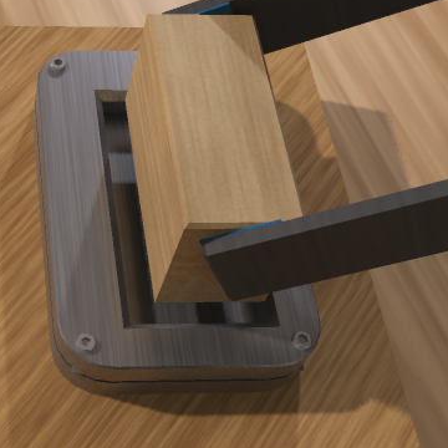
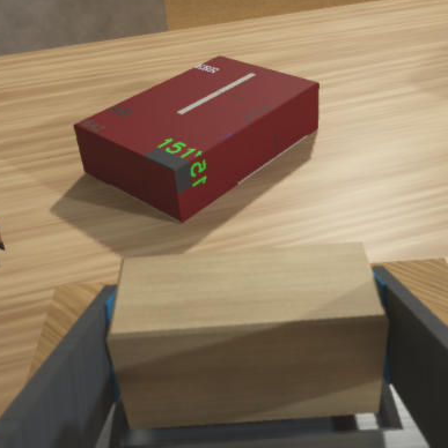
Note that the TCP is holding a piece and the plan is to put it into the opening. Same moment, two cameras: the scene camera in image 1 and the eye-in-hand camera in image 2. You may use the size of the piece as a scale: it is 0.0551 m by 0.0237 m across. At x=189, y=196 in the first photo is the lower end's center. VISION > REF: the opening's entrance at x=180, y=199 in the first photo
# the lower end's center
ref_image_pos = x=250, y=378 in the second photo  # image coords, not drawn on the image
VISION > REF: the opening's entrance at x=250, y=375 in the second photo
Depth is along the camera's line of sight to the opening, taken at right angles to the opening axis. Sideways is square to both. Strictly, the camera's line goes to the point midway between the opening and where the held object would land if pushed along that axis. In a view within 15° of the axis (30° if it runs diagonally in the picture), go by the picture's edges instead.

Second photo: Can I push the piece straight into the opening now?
Yes. It's lined up and straight, so guide it straight in.
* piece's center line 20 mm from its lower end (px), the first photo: x=210, y=143
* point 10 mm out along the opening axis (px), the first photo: x=189, y=174
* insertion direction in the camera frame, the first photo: [-0.06, 0.56, 0.83]
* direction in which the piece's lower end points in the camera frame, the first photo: [-0.06, 0.56, 0.83]
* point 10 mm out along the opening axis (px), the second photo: x=248, y=348
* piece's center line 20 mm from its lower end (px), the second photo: x=246, y=320
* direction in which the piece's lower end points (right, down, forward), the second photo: [0.07, 0.84, 0.54]
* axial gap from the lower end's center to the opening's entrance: 1.4 mm
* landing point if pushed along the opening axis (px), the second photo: x=251, y=382
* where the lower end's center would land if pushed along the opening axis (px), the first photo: x=188, y=199
